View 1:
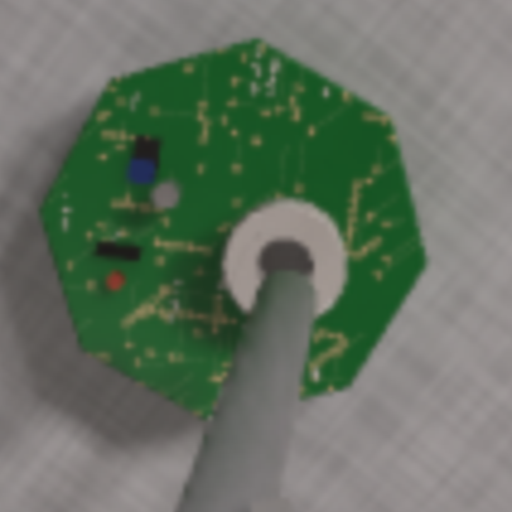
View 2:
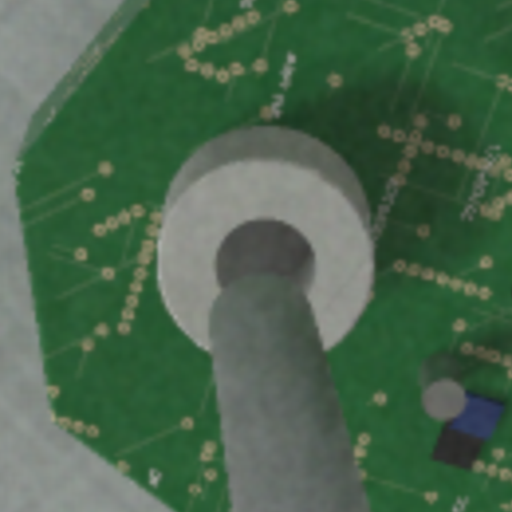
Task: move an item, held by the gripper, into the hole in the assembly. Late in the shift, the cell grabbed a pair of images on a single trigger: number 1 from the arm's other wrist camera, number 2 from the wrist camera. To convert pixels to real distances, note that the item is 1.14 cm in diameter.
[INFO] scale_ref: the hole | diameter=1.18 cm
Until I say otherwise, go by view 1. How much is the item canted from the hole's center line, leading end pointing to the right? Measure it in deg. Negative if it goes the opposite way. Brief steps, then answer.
Leading end at (286,298)
50 mm back along its center line: (260,394)
If it were straight, that would be at (282,368)
The difference has a component of 21.3 px to the left
At about 6.82 px/mm, that's 21.3 / 6.82 = 3.1 mm
Its rear end leans asin(3.1 / 50) = 4° that way, so its leading end points to the right
So: 4

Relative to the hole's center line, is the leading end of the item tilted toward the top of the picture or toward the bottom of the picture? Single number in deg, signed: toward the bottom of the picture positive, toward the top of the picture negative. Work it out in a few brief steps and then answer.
Leading end at (286,298)
50 mm back along its center line: (260,394)
If it were straight, that would be at (282,368)
The difference has a component of 27.2 px toward the bottom of the picture
At about 6.57 px/mm, that's 27.2 / 6.57 = 4.1 mm
Its rear end leans asin(4.1 / 50) = 5° that way, so its leading end points toward the top of the picture
So: -5

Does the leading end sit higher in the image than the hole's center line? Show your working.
Leading end at (286,298), hole at (284,266)
Gap along the axis ≈ 22.5 mm
Pushed straight in, it lands at (287,276)
Its miss has a component of 10.1 px toward the bottom of the picture
Scale that way ≈ 4.75 px/mm
Offset = 10.1 / 4.75 = 2.1 mm
So: No
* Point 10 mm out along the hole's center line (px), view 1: (284,275)
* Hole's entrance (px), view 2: (265,267)
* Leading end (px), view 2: (261,325)
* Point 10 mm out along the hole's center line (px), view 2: (265,300)
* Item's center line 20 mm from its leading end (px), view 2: (275,392)
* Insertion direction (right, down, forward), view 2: [-0.03, -0.56, 0.83]
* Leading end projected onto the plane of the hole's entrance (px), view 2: (263,249)

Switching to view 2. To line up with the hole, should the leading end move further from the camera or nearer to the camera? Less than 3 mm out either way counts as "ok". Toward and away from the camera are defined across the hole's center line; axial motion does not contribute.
ok

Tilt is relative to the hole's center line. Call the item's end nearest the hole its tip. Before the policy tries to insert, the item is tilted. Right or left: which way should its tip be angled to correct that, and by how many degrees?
Right, 4 degrees

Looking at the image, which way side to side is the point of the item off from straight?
Left
